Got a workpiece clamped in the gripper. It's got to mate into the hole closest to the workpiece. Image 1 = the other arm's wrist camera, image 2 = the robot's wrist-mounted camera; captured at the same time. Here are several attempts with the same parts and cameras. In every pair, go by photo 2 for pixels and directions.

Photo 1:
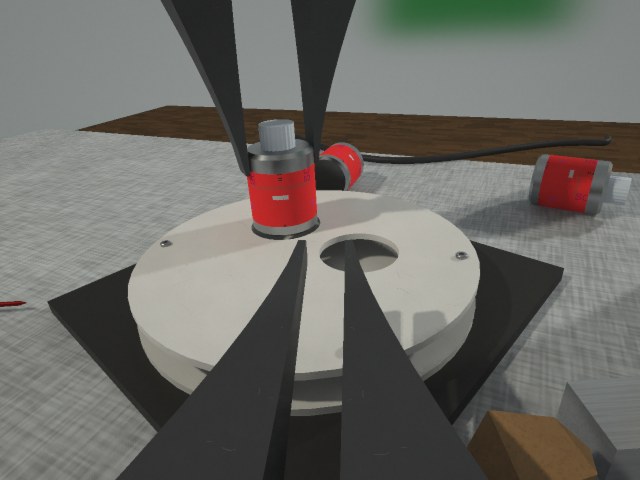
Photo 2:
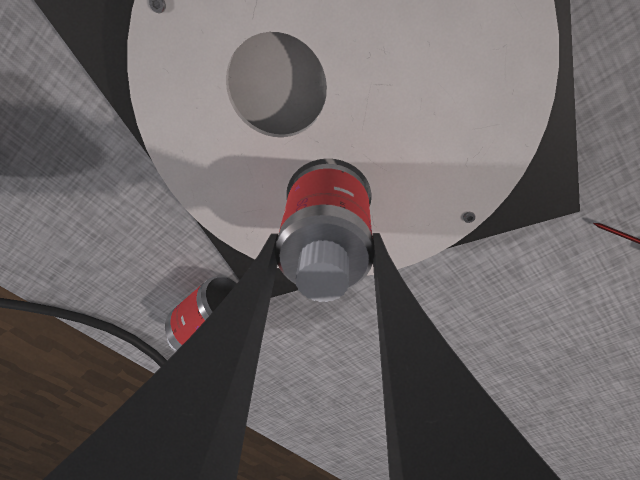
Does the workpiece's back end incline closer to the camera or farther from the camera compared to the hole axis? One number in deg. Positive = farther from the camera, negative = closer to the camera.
0
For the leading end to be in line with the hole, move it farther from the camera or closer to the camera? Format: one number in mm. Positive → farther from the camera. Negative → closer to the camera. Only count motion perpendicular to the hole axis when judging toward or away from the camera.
0.0
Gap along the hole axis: 0.1 mm

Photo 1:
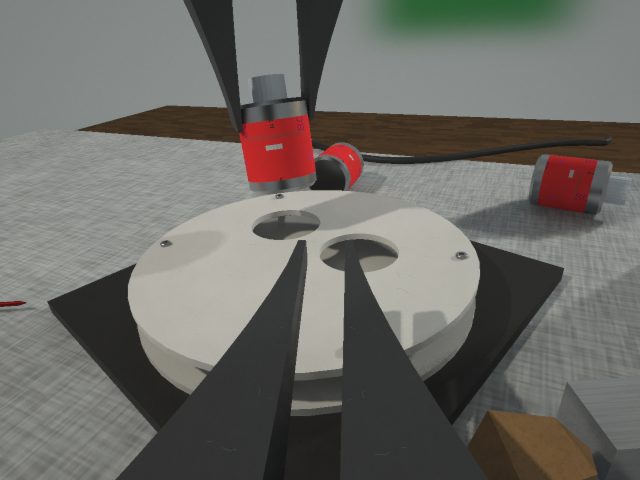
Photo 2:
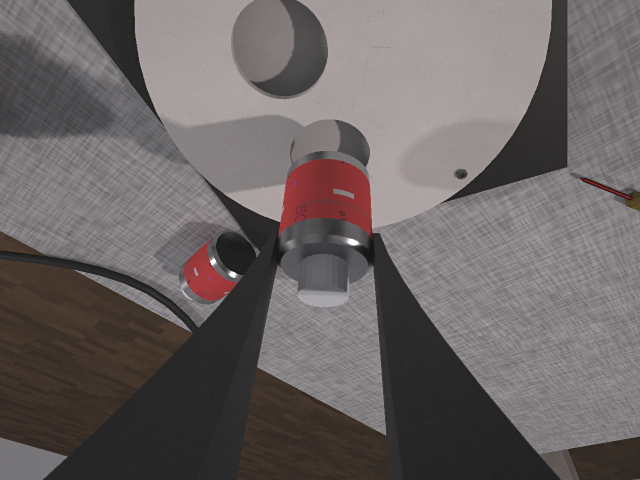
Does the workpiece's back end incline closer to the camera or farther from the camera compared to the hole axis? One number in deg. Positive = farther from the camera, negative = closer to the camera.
12
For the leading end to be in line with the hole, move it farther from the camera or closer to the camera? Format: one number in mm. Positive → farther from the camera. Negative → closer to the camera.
2.6
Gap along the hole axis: 22.8 mm

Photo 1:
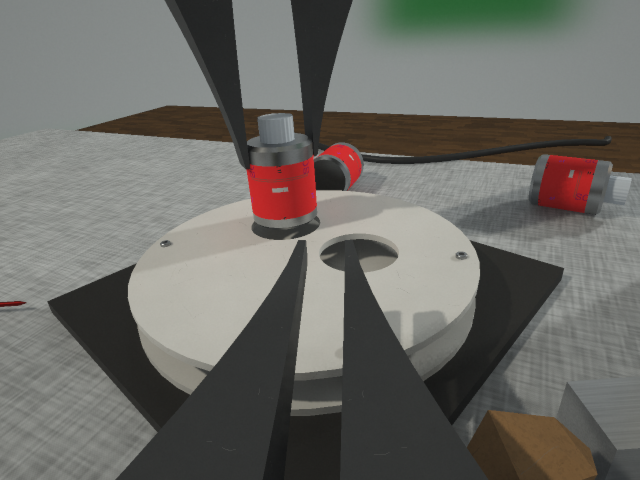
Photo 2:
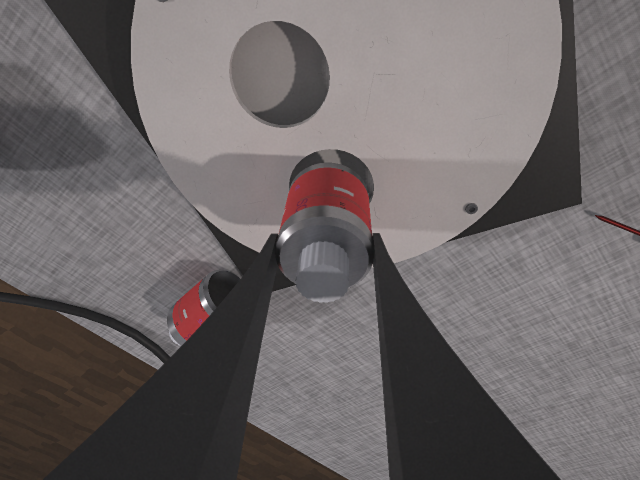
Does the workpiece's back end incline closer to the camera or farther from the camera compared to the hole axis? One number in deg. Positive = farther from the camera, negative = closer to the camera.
1
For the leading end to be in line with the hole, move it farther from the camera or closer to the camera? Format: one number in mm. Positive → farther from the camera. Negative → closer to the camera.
-2.3
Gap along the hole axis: 2.8 mm

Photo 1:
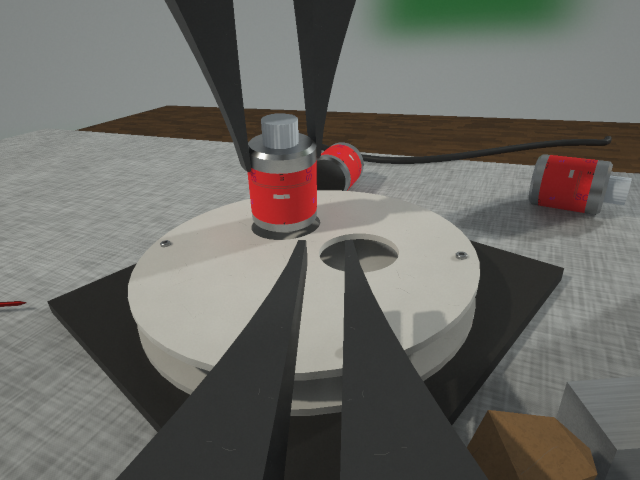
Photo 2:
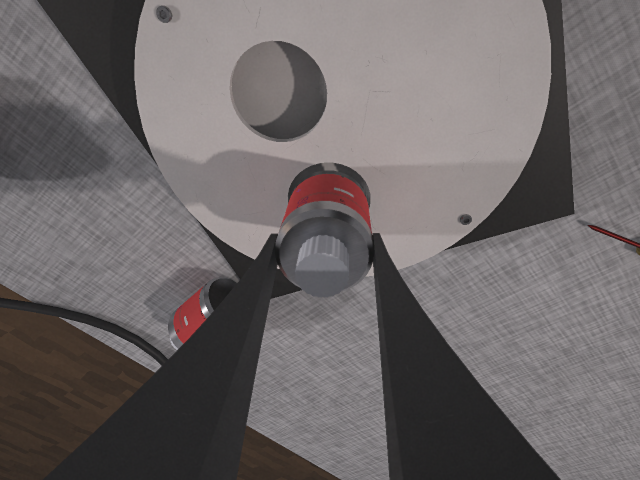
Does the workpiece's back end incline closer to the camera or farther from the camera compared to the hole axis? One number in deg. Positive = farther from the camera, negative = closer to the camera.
-7
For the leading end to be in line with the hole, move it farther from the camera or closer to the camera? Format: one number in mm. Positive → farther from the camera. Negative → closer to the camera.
-0.8
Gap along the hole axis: 3.6 mm

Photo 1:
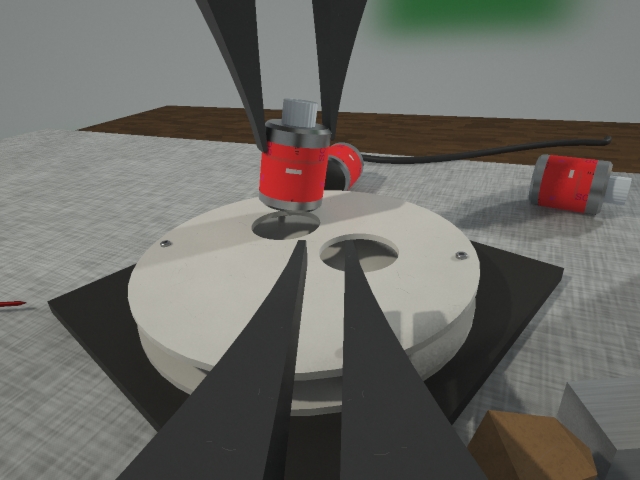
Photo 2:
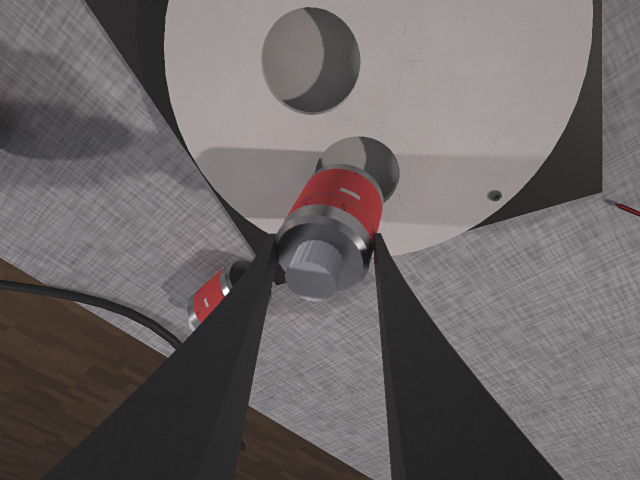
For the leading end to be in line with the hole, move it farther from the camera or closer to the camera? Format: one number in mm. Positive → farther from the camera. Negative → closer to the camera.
-6.1
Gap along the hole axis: 9.3 mm
